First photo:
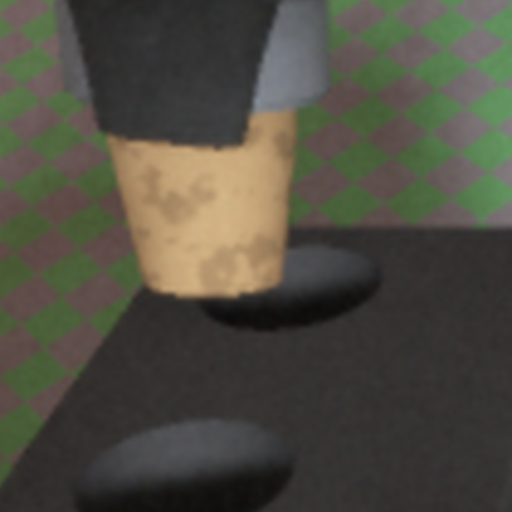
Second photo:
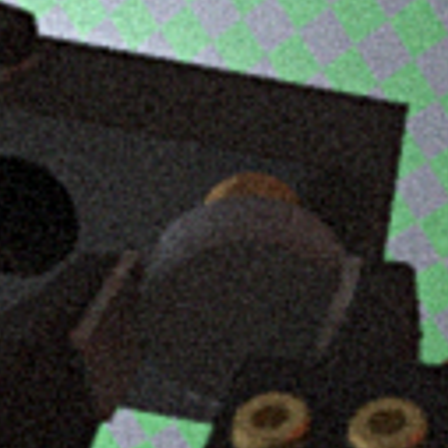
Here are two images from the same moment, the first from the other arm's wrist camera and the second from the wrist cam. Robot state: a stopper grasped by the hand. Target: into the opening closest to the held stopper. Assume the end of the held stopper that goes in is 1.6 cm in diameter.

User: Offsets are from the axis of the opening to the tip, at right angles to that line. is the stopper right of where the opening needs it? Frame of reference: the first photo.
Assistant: no
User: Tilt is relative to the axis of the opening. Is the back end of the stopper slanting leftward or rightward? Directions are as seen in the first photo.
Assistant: It slants rightward.
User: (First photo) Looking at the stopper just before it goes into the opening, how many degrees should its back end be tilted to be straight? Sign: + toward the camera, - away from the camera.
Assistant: +11°
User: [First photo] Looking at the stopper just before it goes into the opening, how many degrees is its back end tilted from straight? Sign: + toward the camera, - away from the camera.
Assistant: -11°
